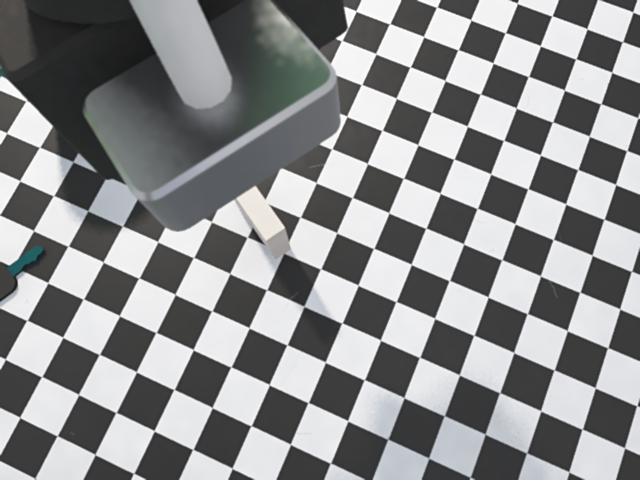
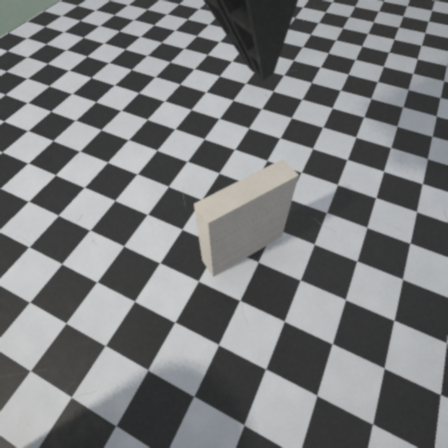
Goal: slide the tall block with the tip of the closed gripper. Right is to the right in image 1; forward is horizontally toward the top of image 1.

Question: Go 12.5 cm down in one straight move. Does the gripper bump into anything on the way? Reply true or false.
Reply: true
